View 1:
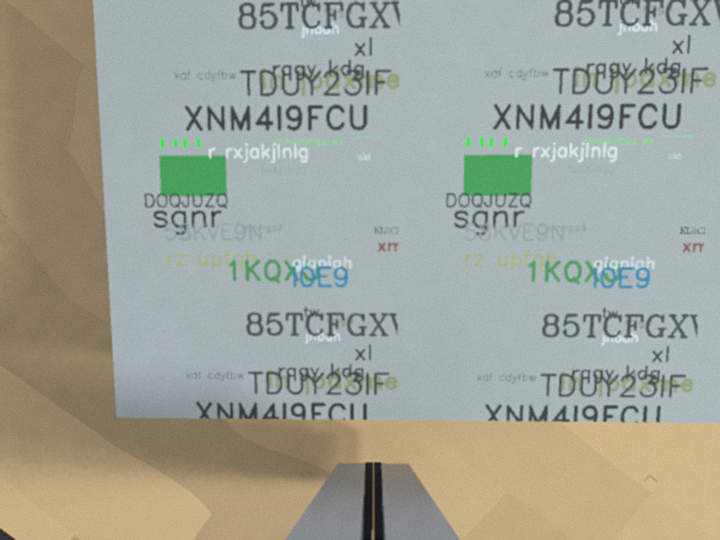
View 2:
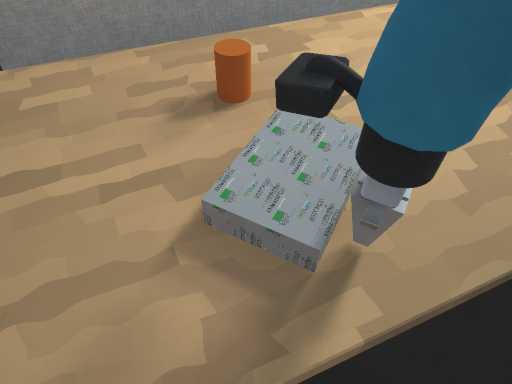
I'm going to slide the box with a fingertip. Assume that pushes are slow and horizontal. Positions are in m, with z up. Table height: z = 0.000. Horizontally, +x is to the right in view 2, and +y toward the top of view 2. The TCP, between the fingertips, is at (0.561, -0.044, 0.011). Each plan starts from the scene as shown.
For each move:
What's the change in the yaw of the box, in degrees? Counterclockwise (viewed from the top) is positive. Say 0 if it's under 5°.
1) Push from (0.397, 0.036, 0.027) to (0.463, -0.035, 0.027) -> 30
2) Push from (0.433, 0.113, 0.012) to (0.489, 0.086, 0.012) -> -13
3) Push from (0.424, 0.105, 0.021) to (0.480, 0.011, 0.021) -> 17
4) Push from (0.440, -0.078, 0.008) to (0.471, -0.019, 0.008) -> 0
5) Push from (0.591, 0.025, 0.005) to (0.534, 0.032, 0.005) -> 0
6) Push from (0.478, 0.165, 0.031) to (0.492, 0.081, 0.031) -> -13
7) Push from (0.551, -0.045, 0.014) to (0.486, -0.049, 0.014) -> -22
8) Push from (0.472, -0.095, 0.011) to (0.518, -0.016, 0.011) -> 11
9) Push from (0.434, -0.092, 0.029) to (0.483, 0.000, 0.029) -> 0
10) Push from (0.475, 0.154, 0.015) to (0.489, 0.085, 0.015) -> -13
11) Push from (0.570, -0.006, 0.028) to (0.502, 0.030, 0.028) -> 0
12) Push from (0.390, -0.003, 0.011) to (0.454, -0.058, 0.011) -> 30
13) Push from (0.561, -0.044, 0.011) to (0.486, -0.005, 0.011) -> -23
